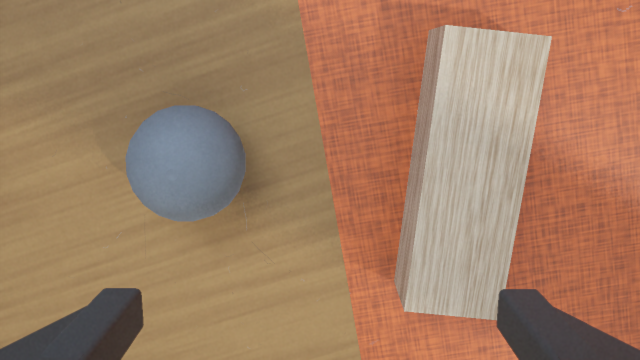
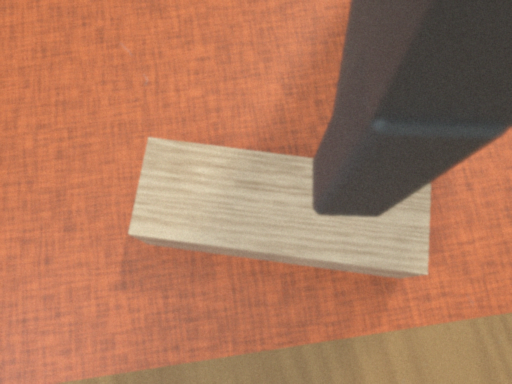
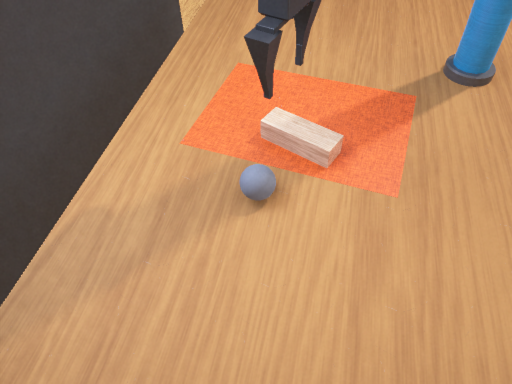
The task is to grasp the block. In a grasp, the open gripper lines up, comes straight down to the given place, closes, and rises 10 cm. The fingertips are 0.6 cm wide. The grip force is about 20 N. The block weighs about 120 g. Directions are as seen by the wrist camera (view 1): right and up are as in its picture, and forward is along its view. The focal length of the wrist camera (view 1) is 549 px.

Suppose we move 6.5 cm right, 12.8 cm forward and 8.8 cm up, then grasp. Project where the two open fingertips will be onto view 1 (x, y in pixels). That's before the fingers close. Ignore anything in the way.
(385, 40) and (552, 40)

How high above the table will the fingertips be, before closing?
1.9 cm

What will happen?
It's held firmly, and lifts cleanly.
